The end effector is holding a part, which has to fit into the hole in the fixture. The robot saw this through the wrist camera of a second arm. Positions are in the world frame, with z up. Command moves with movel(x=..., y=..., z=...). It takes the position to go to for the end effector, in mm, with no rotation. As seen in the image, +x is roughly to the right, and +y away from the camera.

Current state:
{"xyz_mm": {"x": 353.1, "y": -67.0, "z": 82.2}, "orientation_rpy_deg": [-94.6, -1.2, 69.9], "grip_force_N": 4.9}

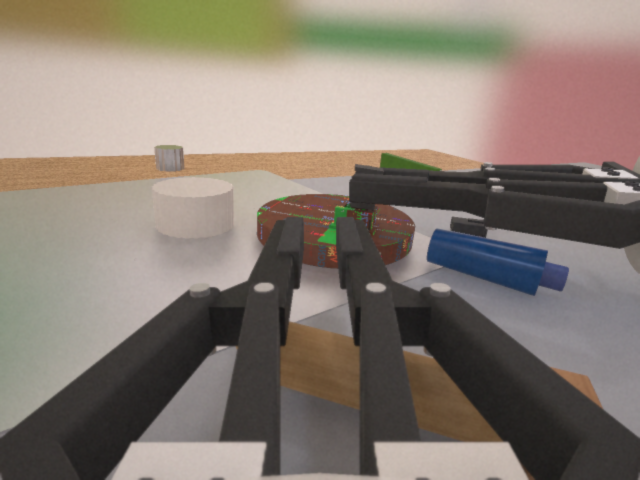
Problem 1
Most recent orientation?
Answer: [-94.6, -1.2, 69.9]

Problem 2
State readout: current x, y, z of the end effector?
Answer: {"x": 353.1, "y": -67.0, "z": 82.2}
